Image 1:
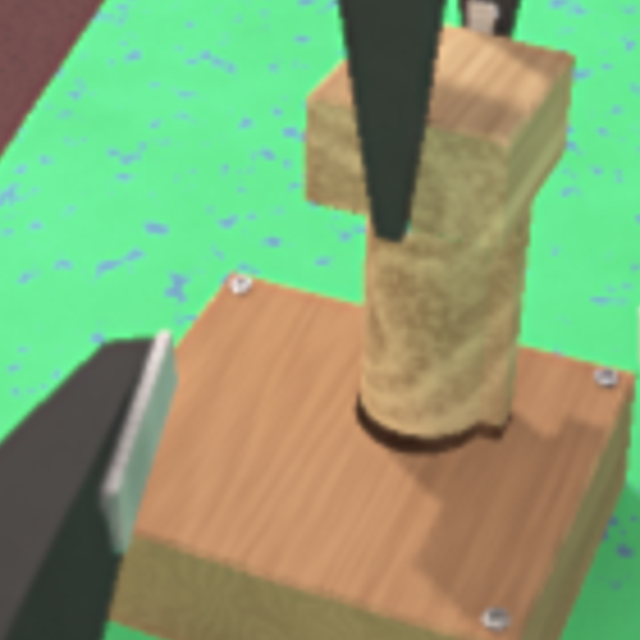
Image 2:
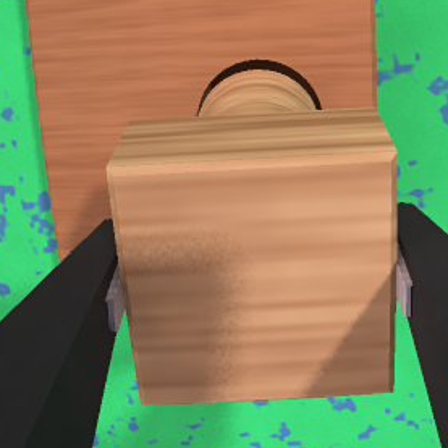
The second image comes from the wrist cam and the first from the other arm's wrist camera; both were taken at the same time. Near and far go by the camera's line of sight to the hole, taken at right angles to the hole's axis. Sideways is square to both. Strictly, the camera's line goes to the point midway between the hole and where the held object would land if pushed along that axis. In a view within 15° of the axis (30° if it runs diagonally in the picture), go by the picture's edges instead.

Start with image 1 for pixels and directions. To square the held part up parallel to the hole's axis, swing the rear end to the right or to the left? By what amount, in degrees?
left, 4 degrees

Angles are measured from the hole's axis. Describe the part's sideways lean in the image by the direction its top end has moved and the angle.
Right, 4°

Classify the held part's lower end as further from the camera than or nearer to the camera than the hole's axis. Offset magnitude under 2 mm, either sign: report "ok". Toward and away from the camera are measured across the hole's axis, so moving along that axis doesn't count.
ok

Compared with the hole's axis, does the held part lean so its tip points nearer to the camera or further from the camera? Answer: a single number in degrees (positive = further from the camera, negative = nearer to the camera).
-5
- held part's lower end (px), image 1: (425, 393)
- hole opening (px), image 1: (423, 406)
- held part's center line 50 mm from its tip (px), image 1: (438, 192)
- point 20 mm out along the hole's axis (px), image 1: (420, 336)
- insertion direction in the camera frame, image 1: [0.01, 0.77, 0.64]
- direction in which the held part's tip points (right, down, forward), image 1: [-0.06, 0.82, 0.57]
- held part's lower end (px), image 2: (258, 129)
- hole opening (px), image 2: (260, 121)
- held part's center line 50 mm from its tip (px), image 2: (258, 217)
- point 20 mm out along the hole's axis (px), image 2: (250, 147)
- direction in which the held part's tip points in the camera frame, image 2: [-0.03, -0.36, 0.93]
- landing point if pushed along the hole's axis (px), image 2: (260, 124)
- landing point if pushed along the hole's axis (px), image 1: (426, 407)
